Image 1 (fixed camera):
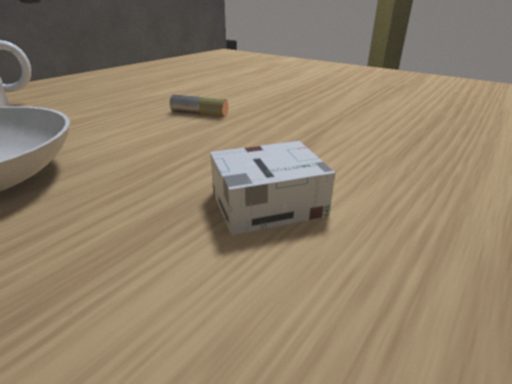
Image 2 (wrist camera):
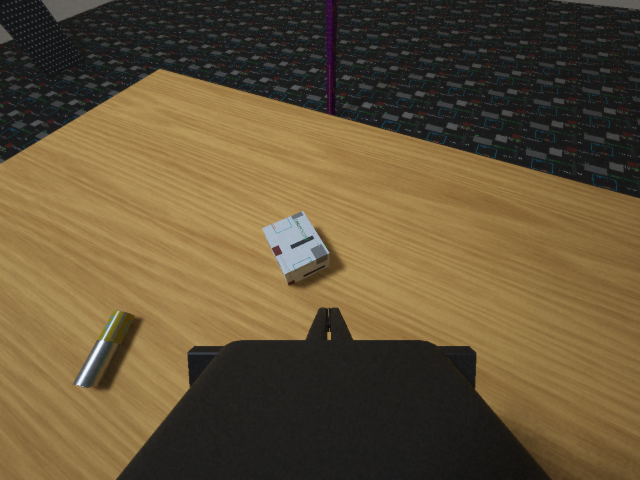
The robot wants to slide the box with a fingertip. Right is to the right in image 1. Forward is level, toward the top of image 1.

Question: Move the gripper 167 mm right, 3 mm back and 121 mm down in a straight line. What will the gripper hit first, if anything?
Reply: The box
